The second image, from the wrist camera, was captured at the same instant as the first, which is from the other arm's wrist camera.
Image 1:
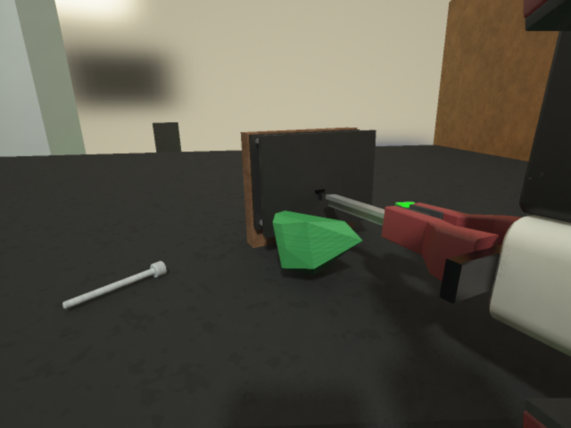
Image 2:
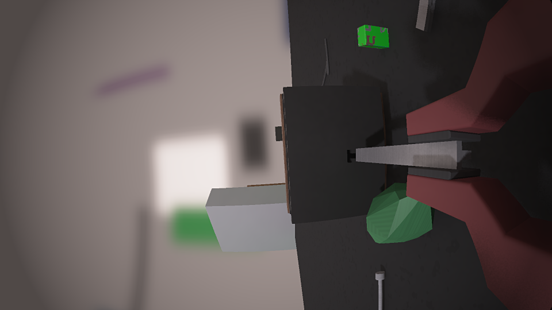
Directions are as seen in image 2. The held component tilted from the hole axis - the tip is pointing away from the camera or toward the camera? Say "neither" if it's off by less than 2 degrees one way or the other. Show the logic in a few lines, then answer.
If it were straight, the held component would be seen about 25° from end-on
It's seen about 24° from end-on
Its rear end leans 25 - 24 = 1° toward the camera, so its tip points away from the camera
Final answer: neither
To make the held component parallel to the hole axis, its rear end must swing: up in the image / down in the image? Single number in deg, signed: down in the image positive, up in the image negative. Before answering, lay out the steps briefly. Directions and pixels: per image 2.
Tip at (361,154)
50 mm back along its center line: (403,154)
If it were straight, that would be at (403,162)
The difference has a component of 7.5 px up in the image
At about 2.16 px/mm, that's 7.5 / 2.16 = 3.5 mm
Its rear end leans asin(3.5 / 50) = 4° that way, so its tip points down in the image
Final answer: 4
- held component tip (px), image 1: (330,200)
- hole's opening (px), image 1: (320,195)
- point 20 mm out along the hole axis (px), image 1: (333,200)
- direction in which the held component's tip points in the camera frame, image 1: [-0.47, -0.25, 0.85]
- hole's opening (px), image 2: (353,155)
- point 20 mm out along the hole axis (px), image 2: (364,158)
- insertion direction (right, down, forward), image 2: [-0.01, -0.07, 1.00]
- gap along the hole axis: 12.3 mm
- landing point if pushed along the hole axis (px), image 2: (354,153)
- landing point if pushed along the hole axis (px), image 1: (321,196)
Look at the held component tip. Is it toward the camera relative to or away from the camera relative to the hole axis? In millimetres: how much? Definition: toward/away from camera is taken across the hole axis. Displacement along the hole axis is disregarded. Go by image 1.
1.9 mm away
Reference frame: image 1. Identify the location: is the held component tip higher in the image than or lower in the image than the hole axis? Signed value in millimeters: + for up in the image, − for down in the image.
-0.6
